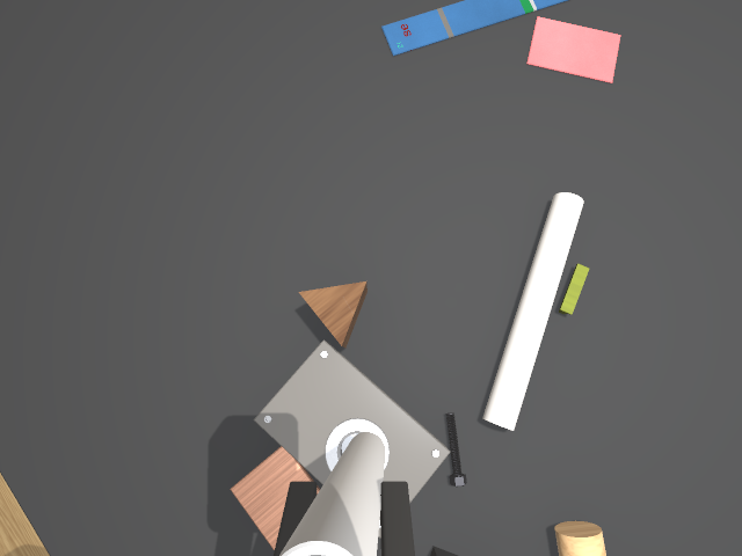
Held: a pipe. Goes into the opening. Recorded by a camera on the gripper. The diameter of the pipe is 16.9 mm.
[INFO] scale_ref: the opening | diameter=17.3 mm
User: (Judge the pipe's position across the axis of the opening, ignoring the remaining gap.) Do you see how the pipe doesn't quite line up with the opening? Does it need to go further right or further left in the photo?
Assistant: It needs to go further left.
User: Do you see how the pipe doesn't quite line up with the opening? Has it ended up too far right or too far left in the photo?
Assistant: It's ended up too far right.
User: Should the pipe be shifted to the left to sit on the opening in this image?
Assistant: Yes
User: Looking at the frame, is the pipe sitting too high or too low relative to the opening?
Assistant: Too high
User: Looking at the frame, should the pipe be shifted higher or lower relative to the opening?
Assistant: Lower
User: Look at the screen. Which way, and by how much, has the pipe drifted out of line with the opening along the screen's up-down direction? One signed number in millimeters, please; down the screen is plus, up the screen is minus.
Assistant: -5.5 mm
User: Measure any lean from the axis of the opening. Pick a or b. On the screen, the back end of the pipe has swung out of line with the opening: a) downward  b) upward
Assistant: b
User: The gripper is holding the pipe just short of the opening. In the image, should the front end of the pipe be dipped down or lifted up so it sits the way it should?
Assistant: up
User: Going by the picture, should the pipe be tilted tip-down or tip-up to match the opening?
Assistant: tip-up
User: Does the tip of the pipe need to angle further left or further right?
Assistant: Further left
